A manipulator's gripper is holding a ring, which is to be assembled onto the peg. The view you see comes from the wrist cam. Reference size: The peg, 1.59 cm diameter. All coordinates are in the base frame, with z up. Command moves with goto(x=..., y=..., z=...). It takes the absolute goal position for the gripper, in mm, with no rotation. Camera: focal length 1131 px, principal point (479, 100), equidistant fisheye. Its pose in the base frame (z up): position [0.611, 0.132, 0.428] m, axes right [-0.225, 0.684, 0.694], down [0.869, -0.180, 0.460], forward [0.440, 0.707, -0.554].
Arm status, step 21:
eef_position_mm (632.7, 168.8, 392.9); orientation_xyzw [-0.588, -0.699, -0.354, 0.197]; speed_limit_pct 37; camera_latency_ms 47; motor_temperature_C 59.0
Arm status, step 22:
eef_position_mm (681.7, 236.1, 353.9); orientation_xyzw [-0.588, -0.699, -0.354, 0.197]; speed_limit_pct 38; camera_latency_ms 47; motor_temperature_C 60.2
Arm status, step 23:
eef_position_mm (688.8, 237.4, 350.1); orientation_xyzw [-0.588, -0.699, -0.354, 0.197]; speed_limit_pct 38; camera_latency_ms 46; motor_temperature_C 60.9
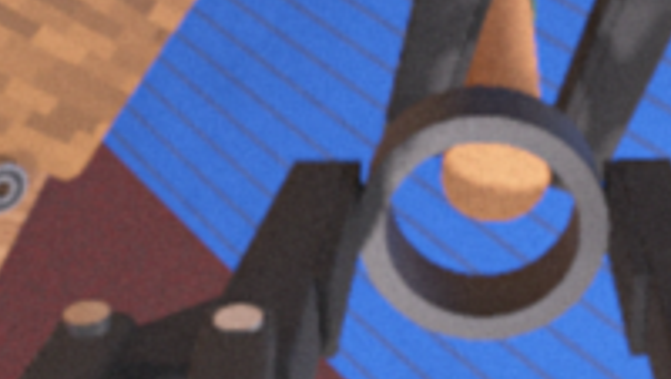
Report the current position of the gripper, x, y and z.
(688.8, 237.4, 350.1)
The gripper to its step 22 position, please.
goto(x=681.7, y=236.1, z=353.9)
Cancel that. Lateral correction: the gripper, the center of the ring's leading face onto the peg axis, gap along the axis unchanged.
goto(x=692.9, y=239.4, z=352.1)
